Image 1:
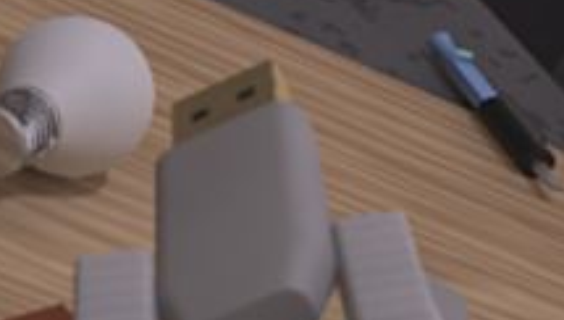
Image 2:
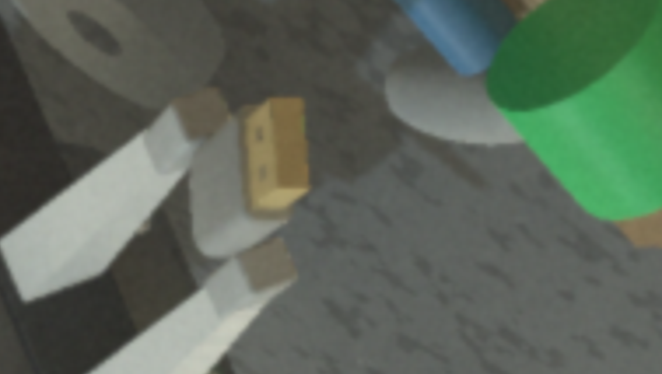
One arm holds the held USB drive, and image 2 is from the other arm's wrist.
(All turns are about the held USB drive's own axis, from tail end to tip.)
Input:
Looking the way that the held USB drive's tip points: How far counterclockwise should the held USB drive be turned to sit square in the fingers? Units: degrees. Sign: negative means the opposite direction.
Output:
-19
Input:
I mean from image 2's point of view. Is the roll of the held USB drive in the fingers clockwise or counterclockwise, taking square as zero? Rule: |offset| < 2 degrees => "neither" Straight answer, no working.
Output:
Clockwise
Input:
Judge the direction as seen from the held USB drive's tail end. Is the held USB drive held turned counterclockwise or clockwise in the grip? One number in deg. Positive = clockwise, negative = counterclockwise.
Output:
-19
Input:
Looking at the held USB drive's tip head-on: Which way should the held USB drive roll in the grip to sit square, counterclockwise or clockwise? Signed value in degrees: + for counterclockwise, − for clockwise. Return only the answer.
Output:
19
